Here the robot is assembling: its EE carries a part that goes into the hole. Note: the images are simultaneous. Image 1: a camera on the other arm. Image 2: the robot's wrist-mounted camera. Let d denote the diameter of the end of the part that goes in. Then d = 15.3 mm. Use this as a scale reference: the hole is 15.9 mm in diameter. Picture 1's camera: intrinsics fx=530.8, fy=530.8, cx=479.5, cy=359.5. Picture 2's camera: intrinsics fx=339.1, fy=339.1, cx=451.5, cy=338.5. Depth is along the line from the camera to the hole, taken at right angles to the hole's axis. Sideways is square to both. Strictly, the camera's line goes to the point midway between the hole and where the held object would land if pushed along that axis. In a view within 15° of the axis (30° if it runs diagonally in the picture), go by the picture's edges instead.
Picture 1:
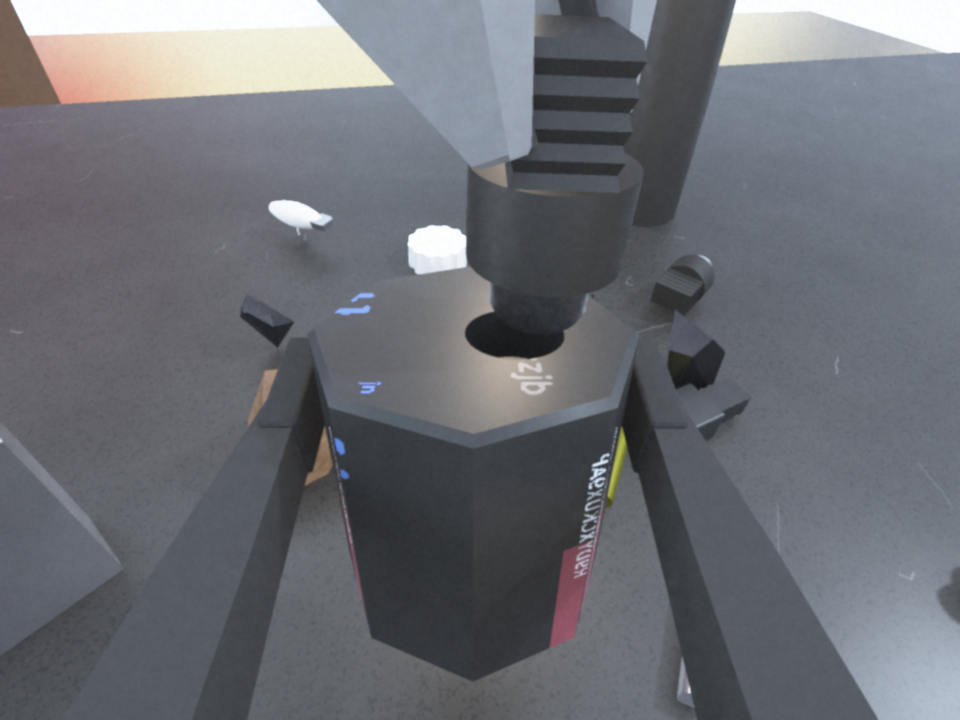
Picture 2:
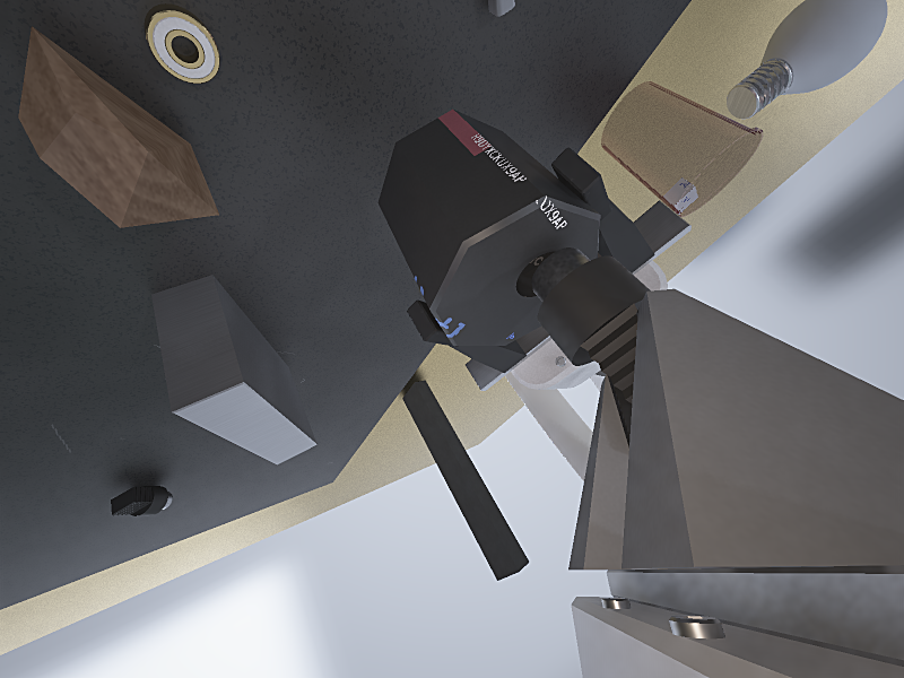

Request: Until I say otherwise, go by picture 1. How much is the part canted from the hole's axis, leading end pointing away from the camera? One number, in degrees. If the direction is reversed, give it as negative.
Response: 6
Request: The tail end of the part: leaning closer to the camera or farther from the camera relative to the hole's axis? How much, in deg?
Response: 6° closer
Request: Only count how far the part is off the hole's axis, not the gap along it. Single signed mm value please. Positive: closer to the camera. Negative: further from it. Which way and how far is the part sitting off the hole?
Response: -3.1
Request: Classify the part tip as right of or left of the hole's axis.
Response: Right
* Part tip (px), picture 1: (536, 308)
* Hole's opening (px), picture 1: (514, 332)
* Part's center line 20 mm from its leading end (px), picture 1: (551, 186)
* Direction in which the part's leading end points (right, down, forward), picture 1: [-0.04, 0.77, 0.63]
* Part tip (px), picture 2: (553, 269)
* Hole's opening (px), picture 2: (541, 275)
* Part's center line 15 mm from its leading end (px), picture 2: (591, 309)
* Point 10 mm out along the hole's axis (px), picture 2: (561, 299)
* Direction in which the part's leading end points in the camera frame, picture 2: [-0.45, -0.74, 0.49]
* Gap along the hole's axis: 2.9 mm
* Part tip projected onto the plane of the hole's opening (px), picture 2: (548, 262)
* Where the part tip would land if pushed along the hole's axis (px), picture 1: (535, 324)
